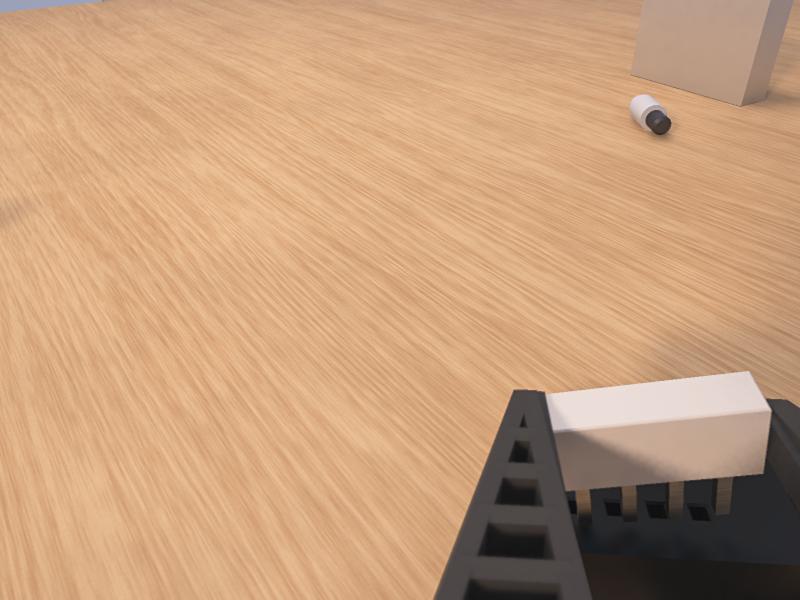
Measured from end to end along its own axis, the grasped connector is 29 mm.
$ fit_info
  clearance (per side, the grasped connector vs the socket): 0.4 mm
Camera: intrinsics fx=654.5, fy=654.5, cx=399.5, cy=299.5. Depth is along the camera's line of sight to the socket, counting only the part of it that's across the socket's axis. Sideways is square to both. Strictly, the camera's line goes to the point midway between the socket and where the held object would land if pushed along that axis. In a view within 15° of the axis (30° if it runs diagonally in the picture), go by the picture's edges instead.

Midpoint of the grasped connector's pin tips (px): x=651, y=514
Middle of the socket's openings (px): x=636, y=508
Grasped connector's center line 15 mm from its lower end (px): x=650, y=459
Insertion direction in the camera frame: [0.01, 0.83, 0.56]
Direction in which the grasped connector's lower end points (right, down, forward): [0.22, 0.81, 0.55]
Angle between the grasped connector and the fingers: 84 degrees
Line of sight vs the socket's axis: 42 degrees
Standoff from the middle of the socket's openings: 4.1 mm
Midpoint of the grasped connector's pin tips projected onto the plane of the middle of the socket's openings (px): x=646, y=528
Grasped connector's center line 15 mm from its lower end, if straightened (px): x=669, y=457

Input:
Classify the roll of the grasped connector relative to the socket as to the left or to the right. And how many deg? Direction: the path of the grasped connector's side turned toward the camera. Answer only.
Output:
0 degrees

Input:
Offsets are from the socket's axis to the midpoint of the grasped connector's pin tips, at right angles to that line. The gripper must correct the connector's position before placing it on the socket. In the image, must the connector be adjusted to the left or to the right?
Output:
To the left

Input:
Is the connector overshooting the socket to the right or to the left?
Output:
right

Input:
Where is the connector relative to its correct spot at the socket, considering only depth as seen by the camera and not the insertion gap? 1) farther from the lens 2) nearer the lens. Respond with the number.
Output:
2

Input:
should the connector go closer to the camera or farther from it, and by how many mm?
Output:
farther from the camera, 3.8 mm

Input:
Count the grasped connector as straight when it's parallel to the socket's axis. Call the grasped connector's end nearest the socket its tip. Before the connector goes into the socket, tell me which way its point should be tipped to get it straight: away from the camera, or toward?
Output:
Toward

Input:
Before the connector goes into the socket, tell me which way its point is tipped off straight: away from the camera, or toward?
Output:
Away

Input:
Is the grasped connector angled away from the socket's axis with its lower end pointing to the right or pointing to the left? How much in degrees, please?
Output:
10 degrees right

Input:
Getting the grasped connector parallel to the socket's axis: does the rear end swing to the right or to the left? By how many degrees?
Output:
10 degrees right
